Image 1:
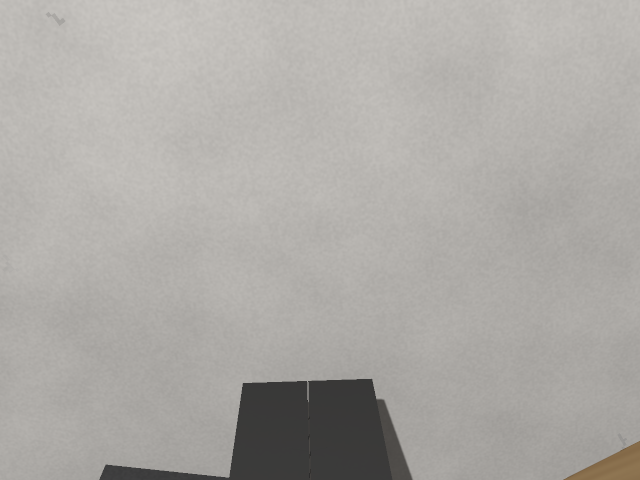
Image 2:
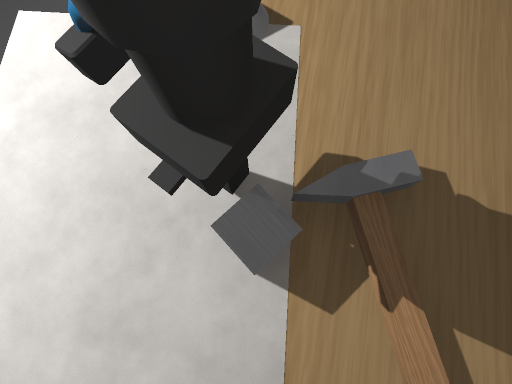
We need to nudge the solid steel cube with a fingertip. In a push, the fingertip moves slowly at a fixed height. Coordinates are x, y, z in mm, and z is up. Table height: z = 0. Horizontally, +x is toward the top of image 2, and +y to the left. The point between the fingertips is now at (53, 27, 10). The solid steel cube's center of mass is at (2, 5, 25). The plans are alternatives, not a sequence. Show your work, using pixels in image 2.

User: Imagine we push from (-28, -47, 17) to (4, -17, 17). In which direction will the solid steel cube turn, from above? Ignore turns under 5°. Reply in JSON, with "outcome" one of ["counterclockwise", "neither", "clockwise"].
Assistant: Center of mass: (256, 231)
Path: (318, 267) to (282, 229)
Looking along the push, its line passes 18 mm right of the center of mass.
Pushing on the right turns it counterclockwise.
Answer: {"outcome": "counterclockwise"}

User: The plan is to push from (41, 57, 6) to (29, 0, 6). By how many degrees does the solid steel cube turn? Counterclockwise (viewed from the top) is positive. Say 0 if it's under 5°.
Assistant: Center of mass: (256, 231)
Path: (201, 191) to (262, 204)
Looking along the push, its line passes 28 mm left of the center of mass.
Pushing on the left turns it clockwise.
Answer: -26

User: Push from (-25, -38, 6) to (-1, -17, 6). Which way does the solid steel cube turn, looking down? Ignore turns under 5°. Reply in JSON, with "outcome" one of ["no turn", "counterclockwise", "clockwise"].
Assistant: Center of mass: (256, 231)
Path: (306, 263) to (280, 236)
Looking along the push, its line passes 14 mm right of the center of mass.
Pushing on the right turns it counterclockwise.
Answer: {"outcome": "counterclockwise"}

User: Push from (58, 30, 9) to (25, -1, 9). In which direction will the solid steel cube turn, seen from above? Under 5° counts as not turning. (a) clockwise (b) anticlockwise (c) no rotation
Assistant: Center of mass: (256, 231)
Path: (230, 173) to (263, 207)
Looking along the push, its line passes 20 mm left of the center of mass.
Pushing on the left turns it clockwise.
Answer: a

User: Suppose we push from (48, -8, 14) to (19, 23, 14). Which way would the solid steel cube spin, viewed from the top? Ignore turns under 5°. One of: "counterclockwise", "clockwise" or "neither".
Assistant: Center of mass: (256, 231)
Path: (271, 182) to (236, 213)
Looking along the push, its line passes 25 mm right of the center of mass.
Pushing on the right turns it counterclockwise.
Answer: counterclockwise
